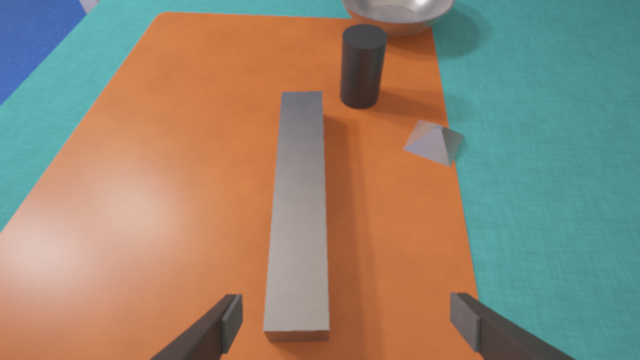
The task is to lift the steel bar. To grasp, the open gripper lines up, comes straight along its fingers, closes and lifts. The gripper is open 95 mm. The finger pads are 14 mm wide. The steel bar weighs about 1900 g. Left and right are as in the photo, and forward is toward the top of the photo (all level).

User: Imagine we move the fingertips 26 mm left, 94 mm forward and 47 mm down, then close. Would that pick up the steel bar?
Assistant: No

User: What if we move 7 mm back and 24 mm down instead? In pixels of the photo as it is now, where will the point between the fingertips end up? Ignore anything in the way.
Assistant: (344, 335)

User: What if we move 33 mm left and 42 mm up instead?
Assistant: (261, 272)

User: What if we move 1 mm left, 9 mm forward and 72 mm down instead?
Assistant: (338, 326)

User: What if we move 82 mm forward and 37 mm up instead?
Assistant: (342, 123)
